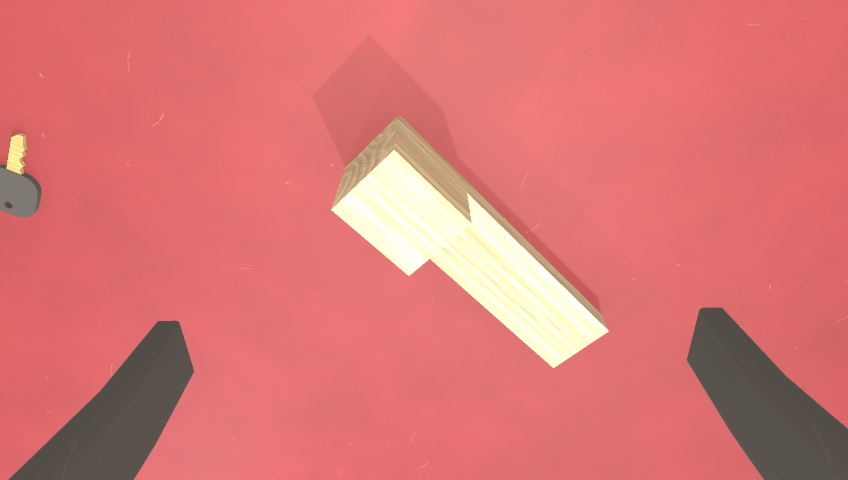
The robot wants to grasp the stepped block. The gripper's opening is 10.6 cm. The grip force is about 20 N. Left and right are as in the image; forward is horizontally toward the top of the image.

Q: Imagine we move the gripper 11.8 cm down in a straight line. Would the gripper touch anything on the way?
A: No.
